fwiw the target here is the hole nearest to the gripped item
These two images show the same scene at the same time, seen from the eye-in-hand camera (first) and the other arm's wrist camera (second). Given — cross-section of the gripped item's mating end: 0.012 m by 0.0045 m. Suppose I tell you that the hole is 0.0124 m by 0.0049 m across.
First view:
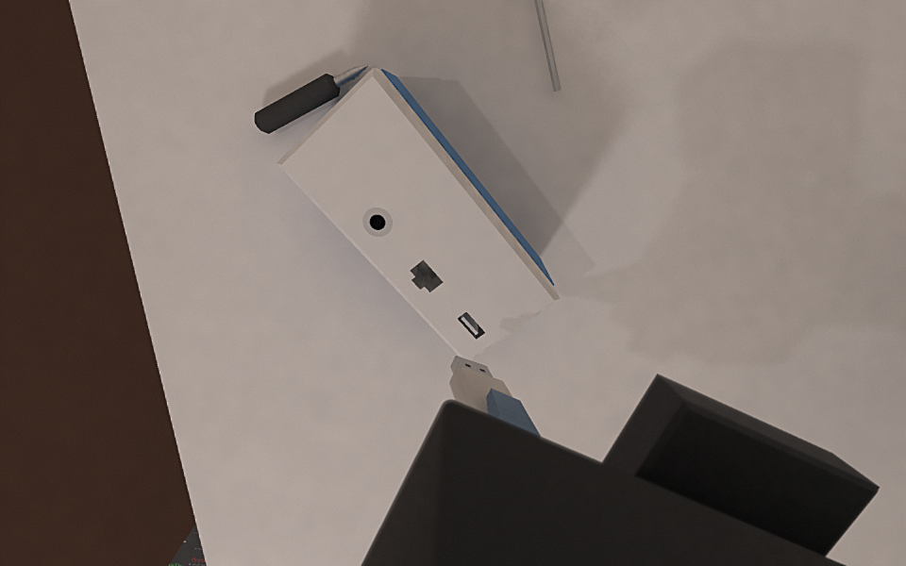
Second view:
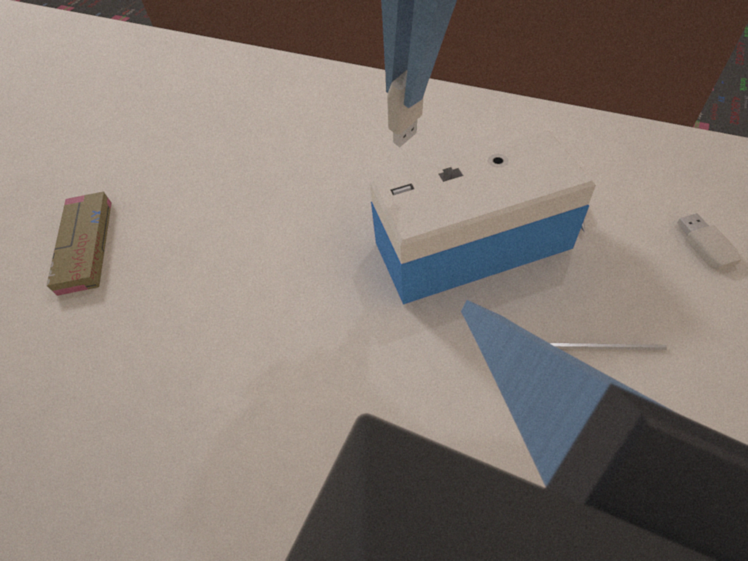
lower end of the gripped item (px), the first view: (468, 366)
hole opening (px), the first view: (471, 325)
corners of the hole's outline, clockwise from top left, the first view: (457, 318), (466, 311), (485, 332), (476, 339)
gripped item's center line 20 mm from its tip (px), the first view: (483, 396)
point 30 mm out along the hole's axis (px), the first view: (472, 366)
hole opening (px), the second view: (402, 189)
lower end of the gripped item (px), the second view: (405, 137)
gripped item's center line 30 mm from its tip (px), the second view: (405, 92)
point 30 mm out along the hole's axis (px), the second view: (400, 144)
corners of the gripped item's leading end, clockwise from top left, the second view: (392, 142), (410, 127), (417, 132), (399, 148)
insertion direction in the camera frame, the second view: [0.08, 0.58, 0.81]
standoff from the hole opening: 33.2 mm
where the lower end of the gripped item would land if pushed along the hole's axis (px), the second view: (406, 188)
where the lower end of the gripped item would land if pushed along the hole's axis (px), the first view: (467, 321)

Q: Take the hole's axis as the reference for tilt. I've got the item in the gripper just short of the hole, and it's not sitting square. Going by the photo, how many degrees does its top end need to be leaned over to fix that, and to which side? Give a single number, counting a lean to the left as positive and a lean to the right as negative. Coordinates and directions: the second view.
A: 2°

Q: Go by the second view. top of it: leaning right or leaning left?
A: right

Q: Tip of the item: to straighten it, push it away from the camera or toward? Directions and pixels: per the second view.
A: Toward

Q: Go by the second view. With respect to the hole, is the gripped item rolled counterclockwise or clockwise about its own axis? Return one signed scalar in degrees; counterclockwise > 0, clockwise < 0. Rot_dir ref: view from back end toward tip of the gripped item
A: 26

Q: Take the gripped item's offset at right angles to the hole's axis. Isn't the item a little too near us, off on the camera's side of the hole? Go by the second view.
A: No

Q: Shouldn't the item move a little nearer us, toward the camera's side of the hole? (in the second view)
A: Yes
